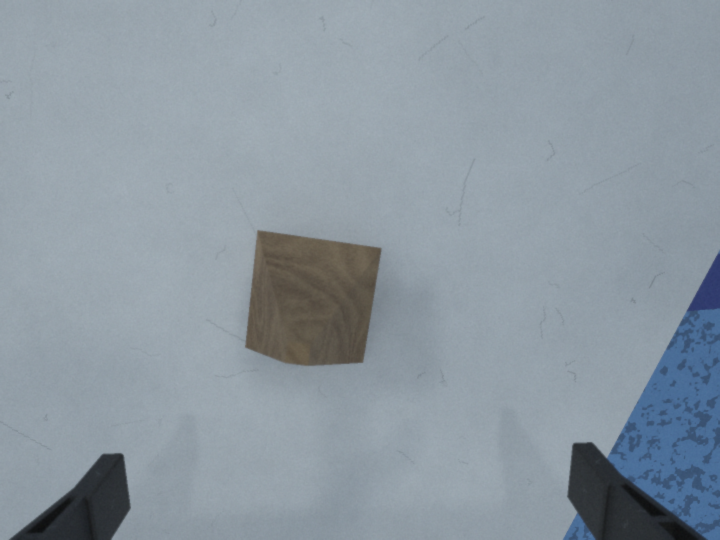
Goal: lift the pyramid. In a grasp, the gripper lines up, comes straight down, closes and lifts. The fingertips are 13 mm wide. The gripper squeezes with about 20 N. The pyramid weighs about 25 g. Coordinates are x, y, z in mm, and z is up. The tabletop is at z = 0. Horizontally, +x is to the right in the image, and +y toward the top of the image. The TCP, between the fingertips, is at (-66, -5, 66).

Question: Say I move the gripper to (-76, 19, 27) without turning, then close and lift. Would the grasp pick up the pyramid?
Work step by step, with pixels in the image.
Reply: Open fingertips: (144, 334) and (489, 328)
Their height above the table: 27 mm
Way in: clear.
The fingers overlap it by 26 mm from their tips.
Width at the pads: 26 mm
Once gripped, the pads press on it about 20° from head-on.
Weight: about 25 g
Center of mass: (308, 311), 3 mm horizontally from the middle of where it's gripped
The pads can hold that.
Answer: Yes.
